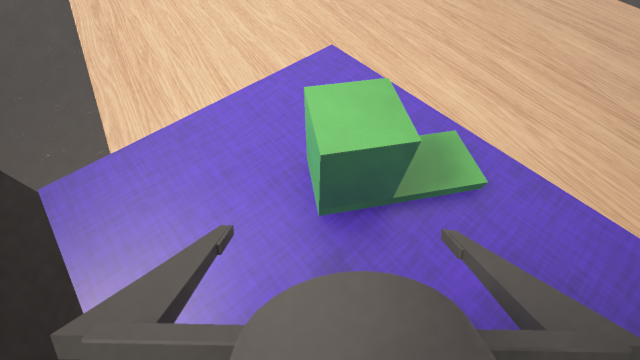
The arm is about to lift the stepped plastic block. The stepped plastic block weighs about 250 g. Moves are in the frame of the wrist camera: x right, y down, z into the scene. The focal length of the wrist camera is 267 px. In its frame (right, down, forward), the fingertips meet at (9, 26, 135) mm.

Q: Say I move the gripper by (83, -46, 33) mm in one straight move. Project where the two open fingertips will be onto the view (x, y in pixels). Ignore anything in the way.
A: (382, 146) and (548, 149)

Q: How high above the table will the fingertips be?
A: 56 mm

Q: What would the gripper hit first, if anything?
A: The stepped plastic block
